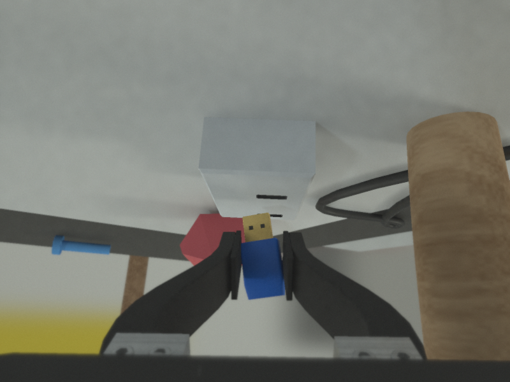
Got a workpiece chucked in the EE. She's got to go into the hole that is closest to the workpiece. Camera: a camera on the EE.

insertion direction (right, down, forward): [0.05, -0.95, 0.30]

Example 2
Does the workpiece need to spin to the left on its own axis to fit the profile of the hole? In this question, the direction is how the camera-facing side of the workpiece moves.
no
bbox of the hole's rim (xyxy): [257, 194, 286, 199]
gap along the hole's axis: 6.7 mm
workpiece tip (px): (256, 215)
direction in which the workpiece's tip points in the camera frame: [-0.13, -0.95, 0.30]
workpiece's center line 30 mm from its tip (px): (265, 283)

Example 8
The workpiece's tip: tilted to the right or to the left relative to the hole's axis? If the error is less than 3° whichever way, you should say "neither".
left

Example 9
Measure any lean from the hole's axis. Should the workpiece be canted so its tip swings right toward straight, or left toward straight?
Right

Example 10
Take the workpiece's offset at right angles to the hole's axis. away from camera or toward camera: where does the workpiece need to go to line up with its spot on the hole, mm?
toward camera, 7.7 mm

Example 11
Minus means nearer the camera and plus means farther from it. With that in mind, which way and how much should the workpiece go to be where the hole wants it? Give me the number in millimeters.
-7.7 mm
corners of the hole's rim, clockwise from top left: (257, 194), (286, 196), (285, 199), (257, 198)
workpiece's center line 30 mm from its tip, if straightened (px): (252, 283)
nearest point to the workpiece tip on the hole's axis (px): (271, 211)
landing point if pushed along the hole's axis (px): (256, 201)
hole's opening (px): (271, 197)
